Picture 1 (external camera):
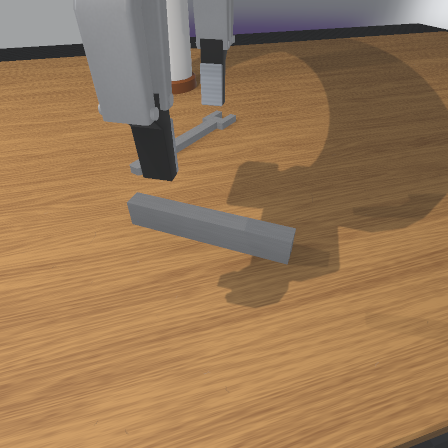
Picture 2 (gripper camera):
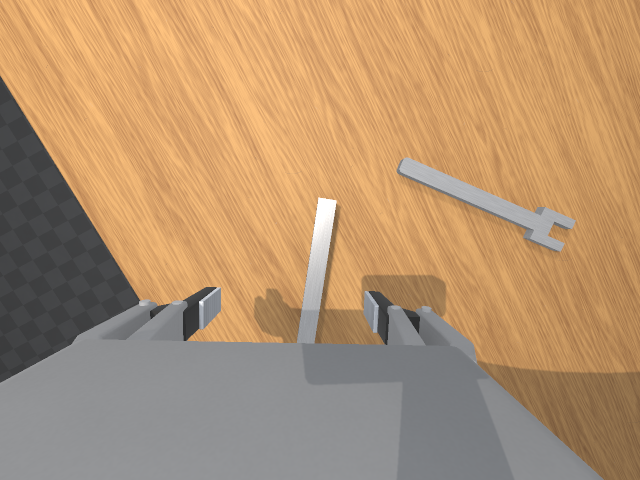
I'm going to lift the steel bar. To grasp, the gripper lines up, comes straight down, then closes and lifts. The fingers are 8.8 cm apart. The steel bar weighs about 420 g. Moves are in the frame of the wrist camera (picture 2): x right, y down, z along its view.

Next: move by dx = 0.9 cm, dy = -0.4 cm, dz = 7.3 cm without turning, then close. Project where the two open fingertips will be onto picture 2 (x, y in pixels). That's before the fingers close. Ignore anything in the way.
(262, 275) and (360, 278)

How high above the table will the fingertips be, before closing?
2.8 cm

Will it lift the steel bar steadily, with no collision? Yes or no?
No
